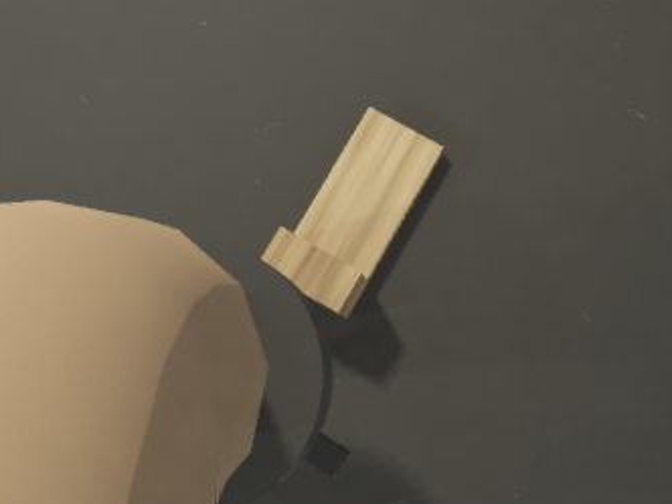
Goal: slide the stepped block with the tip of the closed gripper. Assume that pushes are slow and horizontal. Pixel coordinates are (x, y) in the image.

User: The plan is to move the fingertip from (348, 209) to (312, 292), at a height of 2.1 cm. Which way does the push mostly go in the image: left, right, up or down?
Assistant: down

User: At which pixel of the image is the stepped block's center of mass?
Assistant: (340, 235)

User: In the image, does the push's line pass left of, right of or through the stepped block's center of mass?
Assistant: Through it

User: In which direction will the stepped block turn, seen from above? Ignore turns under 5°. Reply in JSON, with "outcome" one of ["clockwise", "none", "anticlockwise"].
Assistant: {"outcome": "none"}
